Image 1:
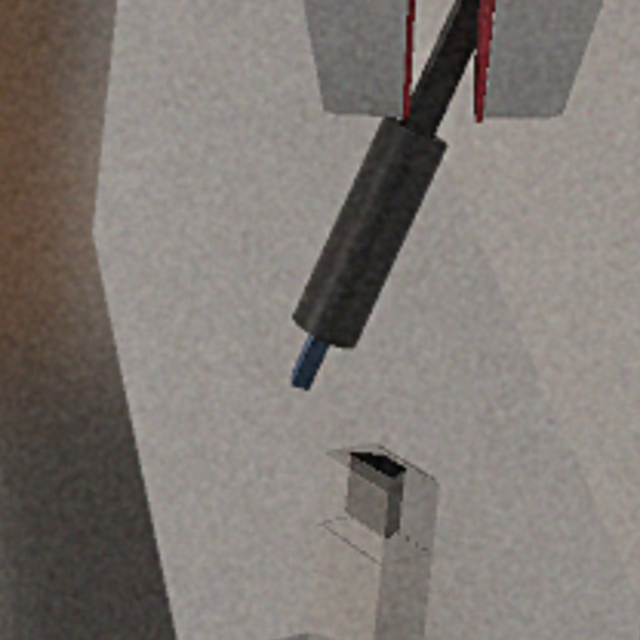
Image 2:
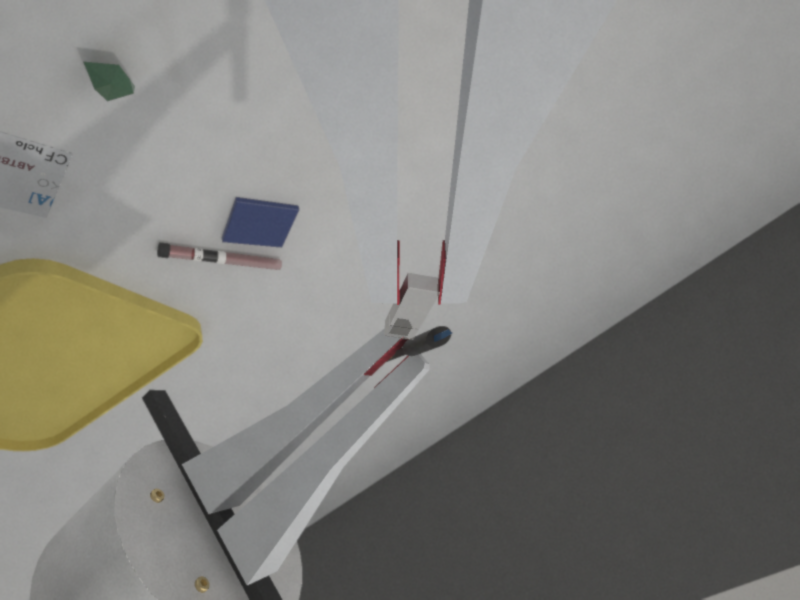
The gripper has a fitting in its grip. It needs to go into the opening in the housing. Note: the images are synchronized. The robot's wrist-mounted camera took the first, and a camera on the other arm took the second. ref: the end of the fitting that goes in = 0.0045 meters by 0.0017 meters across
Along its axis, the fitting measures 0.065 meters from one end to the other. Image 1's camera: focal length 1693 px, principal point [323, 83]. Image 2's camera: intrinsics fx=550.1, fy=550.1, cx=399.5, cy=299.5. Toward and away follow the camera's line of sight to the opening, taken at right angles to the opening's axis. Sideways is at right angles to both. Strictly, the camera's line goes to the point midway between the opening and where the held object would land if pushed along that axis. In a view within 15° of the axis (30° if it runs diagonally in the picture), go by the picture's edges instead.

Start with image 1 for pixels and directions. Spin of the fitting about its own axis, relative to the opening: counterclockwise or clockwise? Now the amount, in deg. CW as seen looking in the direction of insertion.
35° clockwise
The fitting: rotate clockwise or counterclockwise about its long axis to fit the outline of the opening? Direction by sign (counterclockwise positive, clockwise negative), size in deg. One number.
+35
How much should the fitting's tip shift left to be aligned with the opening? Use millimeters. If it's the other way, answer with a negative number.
-7.2
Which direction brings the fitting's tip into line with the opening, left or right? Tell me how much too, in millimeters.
7.2 mm right
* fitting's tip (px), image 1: [299, 383]
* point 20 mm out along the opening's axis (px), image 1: [407, 210]
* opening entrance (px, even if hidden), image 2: [398, 331]
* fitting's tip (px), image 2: [446, 333]
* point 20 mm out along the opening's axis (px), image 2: [381, 363]
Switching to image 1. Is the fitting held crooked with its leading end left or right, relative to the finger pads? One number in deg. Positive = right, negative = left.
-24
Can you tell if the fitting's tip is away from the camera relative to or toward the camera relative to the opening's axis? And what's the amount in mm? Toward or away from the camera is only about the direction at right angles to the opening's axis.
13.1 mm away
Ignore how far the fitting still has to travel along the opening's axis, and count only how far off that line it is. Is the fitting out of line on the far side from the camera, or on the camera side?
On the far side from the camera, 13.1 mm.
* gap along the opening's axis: 1.1 mm
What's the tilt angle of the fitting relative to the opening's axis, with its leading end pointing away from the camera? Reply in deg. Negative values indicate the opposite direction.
-6
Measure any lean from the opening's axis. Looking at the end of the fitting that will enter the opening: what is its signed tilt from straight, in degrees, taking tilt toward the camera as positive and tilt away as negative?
6°
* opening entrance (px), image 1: [382, 463]
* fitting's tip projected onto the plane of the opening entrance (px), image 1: [298, 396]
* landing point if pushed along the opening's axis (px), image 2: [447, 331]
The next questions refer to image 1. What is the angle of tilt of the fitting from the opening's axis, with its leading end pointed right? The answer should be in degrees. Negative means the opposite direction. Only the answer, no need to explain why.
-19
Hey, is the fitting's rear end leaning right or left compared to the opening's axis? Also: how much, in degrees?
19° right
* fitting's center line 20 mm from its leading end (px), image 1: [398, 168]
